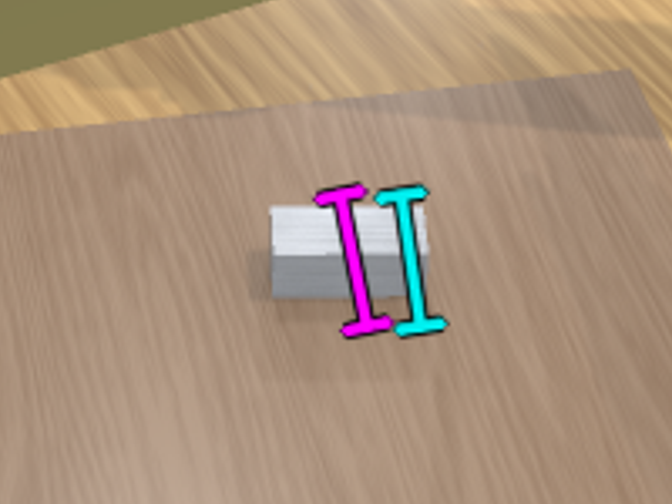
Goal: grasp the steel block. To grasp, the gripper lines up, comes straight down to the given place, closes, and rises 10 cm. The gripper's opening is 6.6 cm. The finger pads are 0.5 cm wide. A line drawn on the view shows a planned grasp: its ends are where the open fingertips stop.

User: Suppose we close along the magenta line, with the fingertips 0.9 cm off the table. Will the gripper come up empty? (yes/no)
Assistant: no
